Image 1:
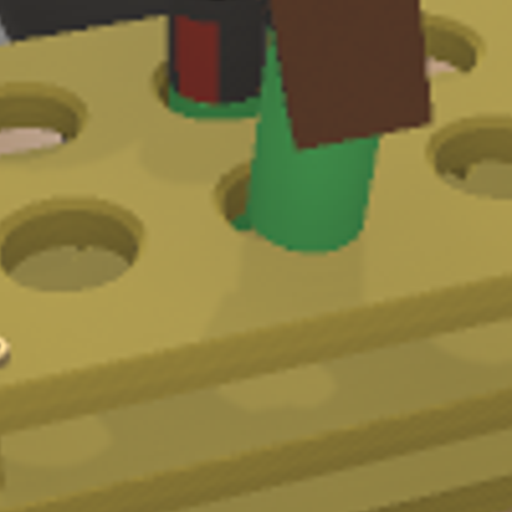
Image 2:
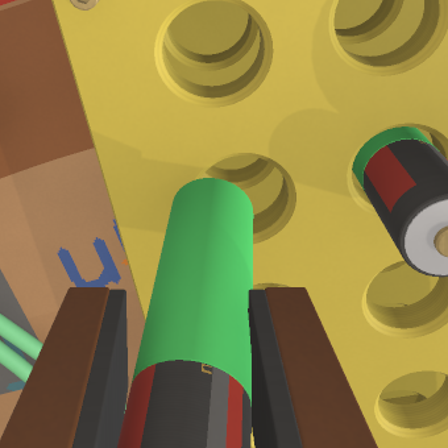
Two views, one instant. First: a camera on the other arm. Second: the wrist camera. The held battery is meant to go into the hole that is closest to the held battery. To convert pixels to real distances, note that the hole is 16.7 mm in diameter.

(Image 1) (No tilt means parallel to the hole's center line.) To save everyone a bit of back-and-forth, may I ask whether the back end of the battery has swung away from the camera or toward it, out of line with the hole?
Toward
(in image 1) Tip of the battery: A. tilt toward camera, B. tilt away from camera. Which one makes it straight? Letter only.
A
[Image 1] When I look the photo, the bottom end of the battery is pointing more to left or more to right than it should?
left
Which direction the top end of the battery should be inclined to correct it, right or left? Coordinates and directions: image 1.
It should be inclined to the left.
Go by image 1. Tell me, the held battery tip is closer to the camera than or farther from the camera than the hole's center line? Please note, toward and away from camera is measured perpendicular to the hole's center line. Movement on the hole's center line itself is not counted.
Closer
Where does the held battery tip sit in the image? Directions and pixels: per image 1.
(305, 214)
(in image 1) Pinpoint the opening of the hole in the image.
(290, 197)
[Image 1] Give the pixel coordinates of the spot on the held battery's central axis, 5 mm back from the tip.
(310, 183)
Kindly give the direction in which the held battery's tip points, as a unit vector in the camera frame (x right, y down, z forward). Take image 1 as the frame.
[-0.20, 0.71, 0.68]
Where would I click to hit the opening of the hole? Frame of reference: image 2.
(242, 200)
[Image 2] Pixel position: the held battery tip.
(212, 209)
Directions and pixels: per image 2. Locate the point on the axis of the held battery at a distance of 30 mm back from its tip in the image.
(193, 372)
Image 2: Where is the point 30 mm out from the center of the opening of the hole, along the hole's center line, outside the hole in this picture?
(267, 342)
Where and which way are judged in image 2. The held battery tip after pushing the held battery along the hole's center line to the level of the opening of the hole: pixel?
(212, 206)
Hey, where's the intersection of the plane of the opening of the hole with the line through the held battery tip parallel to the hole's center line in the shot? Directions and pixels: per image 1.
(305, 222)
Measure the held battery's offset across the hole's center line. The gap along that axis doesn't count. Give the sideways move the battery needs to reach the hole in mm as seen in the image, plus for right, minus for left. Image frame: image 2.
+5 mm
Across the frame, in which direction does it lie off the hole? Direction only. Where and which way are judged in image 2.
left
